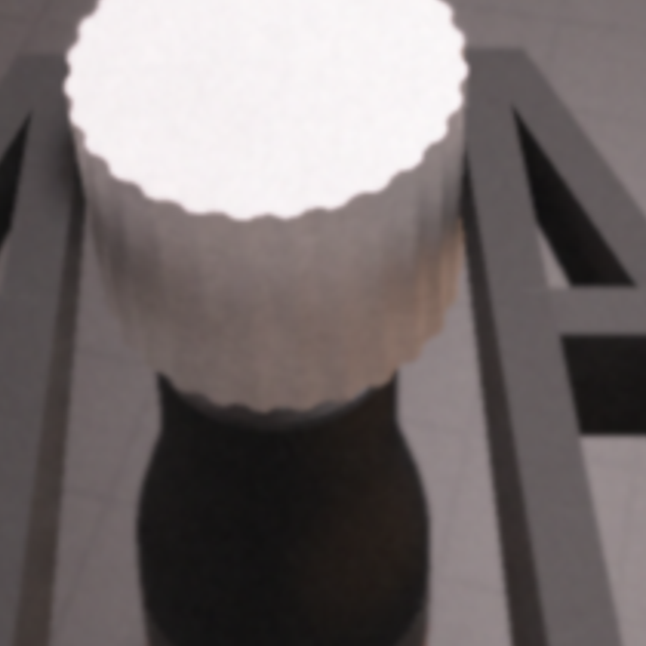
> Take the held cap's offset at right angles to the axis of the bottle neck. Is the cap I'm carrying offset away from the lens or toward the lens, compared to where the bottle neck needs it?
It's offset toward the lens.
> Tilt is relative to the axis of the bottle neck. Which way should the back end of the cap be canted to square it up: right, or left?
It should be canted right.
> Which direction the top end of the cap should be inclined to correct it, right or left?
It should be inclined to the right.
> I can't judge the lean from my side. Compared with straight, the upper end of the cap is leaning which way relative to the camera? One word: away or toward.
toward
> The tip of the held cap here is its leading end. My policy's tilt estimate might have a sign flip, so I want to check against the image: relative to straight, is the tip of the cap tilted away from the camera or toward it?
The tip is tilted away from the camera.
